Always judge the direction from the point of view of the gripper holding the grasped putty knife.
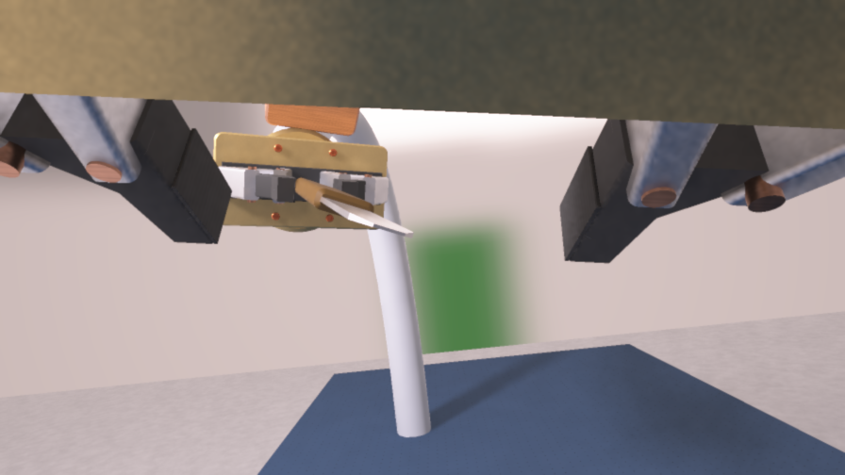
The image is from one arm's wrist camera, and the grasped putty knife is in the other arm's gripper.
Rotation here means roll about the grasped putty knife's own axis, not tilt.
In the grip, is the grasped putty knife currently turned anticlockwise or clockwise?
anticlockwise
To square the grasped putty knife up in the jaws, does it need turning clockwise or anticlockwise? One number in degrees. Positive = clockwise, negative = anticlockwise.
15
